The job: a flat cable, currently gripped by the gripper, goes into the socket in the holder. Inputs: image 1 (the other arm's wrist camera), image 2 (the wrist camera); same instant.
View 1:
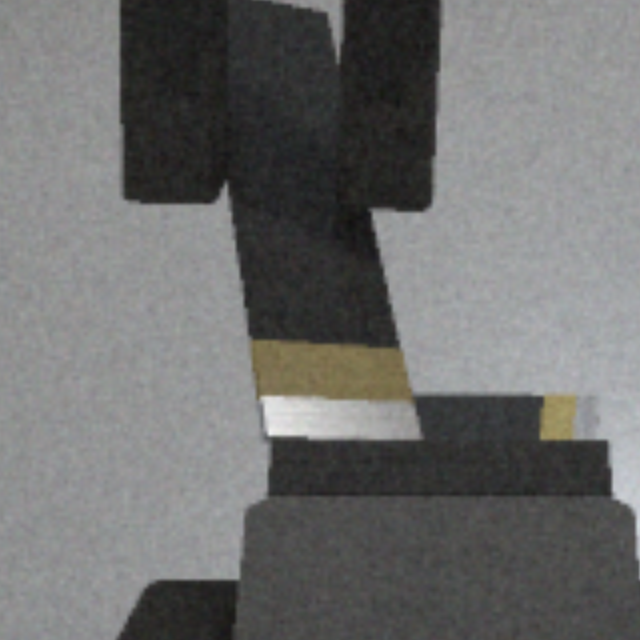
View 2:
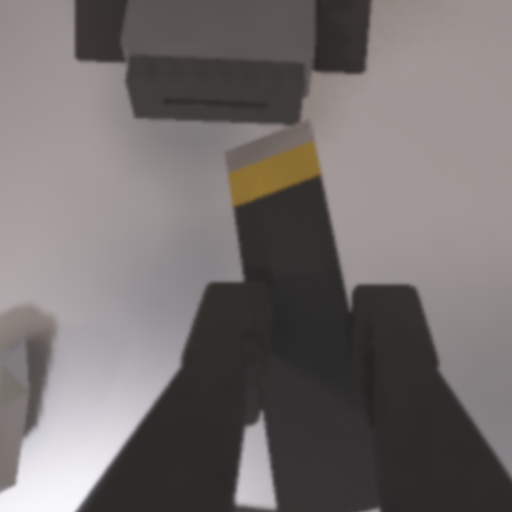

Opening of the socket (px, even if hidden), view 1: (439, 472)
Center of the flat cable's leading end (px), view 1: (344, 441)
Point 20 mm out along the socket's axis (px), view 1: (440, 281)
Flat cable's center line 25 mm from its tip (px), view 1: (304, 221)
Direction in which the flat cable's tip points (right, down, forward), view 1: [0.21, 0.76, -0.62]
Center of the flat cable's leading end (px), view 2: (267, 136)
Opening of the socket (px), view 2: (216, 104)
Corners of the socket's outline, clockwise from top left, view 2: (164, 98), (268, 103), (267, 109), (165, 105)
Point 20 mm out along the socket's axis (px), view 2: (205, 218)
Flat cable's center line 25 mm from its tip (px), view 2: (293, 283)
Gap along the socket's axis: 4.3 mm
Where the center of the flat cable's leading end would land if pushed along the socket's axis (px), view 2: (268, 114)
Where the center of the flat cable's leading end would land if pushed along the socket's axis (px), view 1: (342, 485)

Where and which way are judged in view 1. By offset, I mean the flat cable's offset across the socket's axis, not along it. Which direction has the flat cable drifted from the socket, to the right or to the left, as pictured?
It has drifted to the left.

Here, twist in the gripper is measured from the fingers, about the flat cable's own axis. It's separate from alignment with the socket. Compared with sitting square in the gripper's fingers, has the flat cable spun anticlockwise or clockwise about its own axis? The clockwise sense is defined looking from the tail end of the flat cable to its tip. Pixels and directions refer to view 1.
Anticlockwise

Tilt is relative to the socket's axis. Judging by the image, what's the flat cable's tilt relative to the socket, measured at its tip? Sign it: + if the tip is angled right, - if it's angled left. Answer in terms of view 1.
12°

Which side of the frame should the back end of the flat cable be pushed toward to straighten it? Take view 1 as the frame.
Right

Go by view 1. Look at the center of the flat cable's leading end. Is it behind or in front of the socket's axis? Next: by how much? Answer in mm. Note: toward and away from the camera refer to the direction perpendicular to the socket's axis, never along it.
3.2 mm behind

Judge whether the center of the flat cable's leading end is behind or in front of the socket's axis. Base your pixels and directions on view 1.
Behind

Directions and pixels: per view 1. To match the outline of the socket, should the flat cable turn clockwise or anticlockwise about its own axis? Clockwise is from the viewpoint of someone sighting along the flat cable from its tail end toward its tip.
Clockwise
